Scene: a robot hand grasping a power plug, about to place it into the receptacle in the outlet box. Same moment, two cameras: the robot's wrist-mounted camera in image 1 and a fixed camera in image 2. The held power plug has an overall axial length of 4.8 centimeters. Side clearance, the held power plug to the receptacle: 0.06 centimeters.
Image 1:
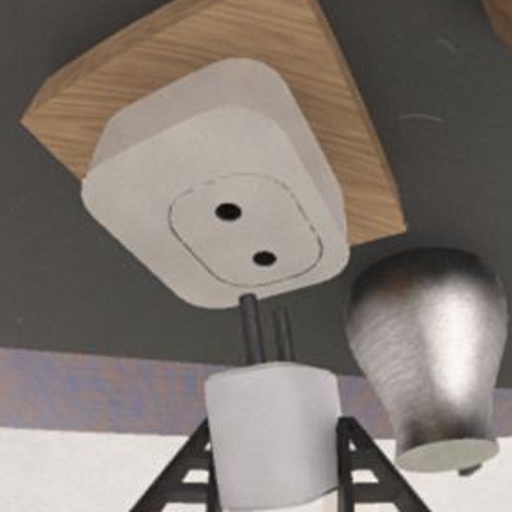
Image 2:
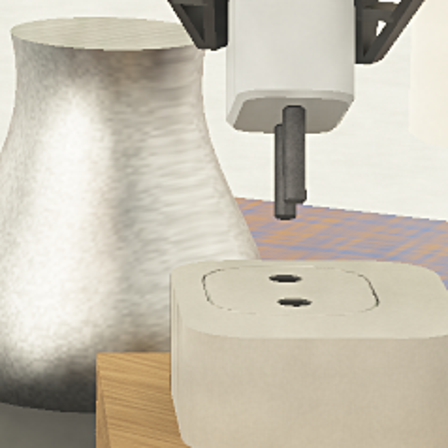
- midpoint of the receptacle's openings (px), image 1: x=247, y=236
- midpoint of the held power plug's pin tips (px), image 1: x=264, y=303
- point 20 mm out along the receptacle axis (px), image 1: x=244, y=302
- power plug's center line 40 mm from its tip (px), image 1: x=287, y=463
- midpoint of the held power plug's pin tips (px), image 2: x=289, y=211
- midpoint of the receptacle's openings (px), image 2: x=289, y=290
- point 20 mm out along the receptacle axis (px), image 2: x=291, y=185
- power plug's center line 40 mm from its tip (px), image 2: x=289, y=2
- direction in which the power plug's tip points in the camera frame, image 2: [0.01, 1.00, -0.06]
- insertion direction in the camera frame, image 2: [-0.05, 0.95, 0.30]
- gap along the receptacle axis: 13 mm
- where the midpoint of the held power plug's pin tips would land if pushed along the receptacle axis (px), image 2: x=288, y=276
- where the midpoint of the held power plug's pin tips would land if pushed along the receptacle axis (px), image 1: x=265, y=264

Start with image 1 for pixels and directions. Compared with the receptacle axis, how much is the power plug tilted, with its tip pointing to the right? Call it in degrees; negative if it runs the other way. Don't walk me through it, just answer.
-9

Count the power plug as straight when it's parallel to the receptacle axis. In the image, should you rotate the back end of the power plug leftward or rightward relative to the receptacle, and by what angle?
Leftward, 9°

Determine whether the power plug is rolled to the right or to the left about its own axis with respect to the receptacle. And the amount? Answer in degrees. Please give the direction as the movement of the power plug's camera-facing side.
0°

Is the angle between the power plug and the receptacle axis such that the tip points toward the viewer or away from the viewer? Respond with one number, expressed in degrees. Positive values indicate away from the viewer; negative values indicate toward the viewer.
-19

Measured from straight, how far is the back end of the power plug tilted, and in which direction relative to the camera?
19°, away from the camera

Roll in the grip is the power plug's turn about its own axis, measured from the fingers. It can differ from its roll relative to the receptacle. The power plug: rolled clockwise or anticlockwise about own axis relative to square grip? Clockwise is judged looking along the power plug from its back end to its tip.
anticlockwise

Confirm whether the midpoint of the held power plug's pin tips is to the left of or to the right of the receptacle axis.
right

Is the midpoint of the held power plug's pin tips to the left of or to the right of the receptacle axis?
right

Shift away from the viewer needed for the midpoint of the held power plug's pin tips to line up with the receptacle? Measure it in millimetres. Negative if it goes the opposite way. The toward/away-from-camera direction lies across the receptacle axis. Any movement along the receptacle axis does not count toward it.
-11

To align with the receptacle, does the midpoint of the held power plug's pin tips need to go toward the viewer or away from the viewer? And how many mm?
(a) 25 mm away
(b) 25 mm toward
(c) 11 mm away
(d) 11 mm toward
d

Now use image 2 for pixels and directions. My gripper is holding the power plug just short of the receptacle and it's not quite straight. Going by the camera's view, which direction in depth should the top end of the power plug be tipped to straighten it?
Toward the camera

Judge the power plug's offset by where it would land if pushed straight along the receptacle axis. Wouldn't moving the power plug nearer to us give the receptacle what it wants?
Yes

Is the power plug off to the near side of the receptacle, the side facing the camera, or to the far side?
far

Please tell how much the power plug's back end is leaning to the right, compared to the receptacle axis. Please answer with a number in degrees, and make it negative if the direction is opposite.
-1

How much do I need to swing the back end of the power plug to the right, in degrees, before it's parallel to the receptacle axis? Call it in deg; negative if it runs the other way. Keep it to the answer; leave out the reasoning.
1
